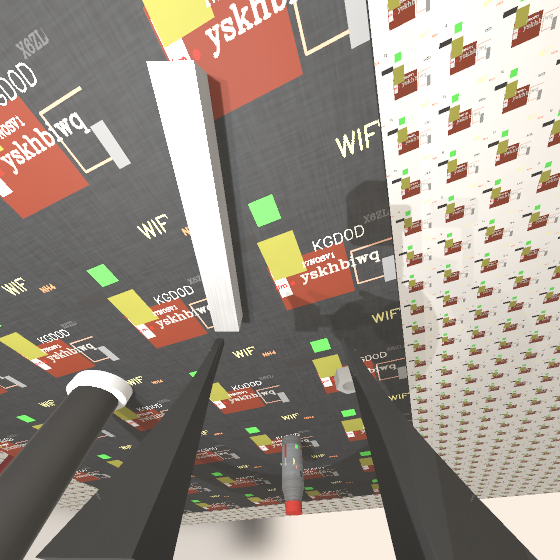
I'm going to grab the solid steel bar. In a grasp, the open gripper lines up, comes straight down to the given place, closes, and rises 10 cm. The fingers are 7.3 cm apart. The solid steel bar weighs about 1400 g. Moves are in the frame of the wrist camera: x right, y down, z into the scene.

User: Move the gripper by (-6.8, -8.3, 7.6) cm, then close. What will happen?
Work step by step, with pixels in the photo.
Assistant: Open fingertips: (175, 234) and (249, 233)
Their height above the table: 0.8 cm
Way in: clear.
The fingers overlap it by 1.9 cm from their tips.
Width at the pads: 2.8 cm
Once gripped, the pads press on it head-on.
Weight: about 1400 g
Center of mass: (211, 234), 0.1 cm horizontally from the middle of where it's gripped
The pads can hold that.
Answer: It's held firmly, and lifts cleanly.
